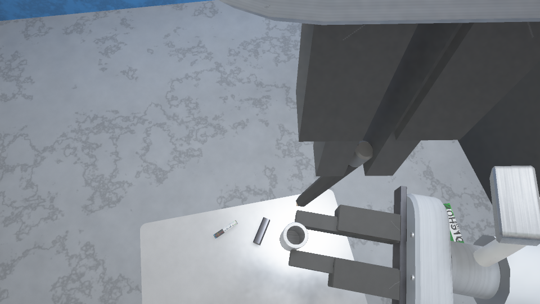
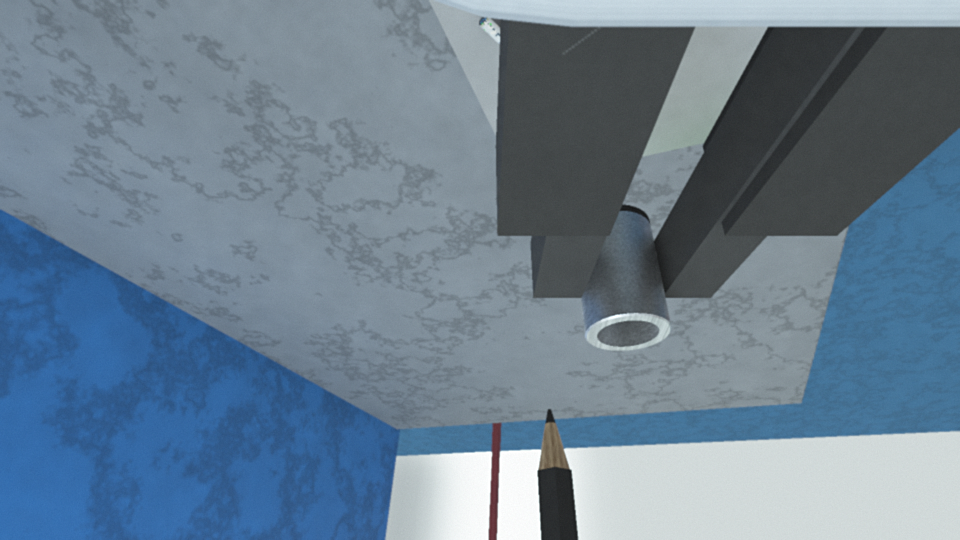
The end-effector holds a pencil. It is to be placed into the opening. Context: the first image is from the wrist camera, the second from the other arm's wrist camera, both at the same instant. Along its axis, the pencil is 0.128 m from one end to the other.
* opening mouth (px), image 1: [295, 235]
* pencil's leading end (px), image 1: [296, 205]
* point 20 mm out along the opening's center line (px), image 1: [299, 232]
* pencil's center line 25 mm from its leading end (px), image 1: [304, 199]
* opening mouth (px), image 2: [627, 334]
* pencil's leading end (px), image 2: [549, 409]
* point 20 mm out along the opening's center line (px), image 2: [639, 409]
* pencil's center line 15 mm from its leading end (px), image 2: [554, 470]
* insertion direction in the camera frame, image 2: [0.01, -0.84, 0.54]
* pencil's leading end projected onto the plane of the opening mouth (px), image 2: [545, 341]
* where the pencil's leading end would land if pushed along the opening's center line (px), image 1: [293, 209]

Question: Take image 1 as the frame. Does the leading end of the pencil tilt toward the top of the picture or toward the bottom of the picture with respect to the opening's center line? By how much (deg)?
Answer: 1 deg up

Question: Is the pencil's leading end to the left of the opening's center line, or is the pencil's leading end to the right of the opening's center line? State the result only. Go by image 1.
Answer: left

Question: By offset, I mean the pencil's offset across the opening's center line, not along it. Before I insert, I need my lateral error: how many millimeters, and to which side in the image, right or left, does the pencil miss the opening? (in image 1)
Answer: 1.2 mm, left

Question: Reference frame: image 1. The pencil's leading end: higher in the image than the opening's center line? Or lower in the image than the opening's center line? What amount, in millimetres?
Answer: 21.8 mm higher

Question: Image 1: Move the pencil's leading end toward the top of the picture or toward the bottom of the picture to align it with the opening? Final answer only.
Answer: down

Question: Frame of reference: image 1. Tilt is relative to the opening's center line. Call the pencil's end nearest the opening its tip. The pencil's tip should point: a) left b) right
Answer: b

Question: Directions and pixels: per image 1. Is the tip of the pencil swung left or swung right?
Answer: It's swung left.
